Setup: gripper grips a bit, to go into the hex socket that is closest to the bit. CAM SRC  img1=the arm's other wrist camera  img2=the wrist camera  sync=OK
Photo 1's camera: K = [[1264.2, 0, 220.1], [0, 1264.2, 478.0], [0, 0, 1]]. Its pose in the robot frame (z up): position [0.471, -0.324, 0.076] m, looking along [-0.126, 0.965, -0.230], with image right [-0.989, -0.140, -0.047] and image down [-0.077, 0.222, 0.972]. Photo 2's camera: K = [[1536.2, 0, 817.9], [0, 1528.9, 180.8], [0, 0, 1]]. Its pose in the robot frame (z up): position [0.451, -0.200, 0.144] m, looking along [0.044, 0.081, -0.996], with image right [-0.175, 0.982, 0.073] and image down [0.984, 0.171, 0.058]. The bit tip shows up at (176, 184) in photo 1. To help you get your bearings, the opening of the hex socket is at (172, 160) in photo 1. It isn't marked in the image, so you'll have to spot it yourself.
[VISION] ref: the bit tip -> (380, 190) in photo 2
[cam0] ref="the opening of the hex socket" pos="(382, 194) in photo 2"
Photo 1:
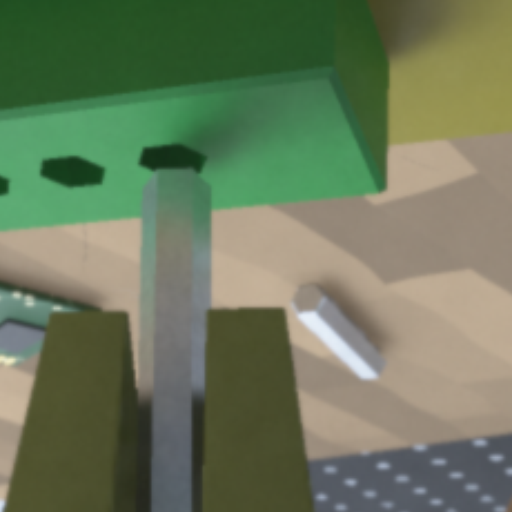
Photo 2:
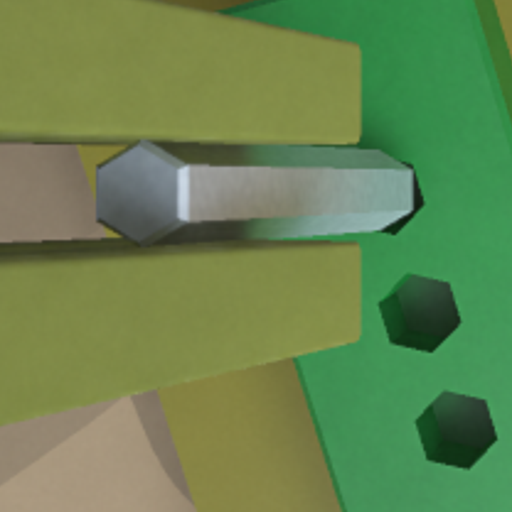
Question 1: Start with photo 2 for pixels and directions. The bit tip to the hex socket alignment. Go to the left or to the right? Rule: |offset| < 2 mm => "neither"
neither
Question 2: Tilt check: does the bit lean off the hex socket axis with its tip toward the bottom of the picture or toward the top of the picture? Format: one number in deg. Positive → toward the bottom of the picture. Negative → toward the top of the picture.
3
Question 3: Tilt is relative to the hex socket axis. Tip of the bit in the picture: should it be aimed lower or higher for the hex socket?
higher
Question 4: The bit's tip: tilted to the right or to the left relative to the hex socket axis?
Right
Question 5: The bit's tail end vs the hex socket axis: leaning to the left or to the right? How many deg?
Left, 10°
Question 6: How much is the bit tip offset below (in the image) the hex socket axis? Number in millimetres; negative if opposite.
-0.5
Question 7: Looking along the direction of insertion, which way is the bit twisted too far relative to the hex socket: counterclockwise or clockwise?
clockwise
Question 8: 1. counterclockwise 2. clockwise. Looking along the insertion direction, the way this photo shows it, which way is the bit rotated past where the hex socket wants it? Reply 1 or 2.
2
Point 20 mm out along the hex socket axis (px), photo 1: (159, 378)
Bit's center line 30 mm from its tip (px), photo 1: (173, 500)
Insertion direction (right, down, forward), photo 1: [0.05, -0.97, 0.23]
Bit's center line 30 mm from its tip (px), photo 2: (170, 193)
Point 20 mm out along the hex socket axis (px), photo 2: (317, 215)
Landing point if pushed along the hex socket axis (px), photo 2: (386, 188)
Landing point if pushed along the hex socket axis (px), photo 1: (178, 162)
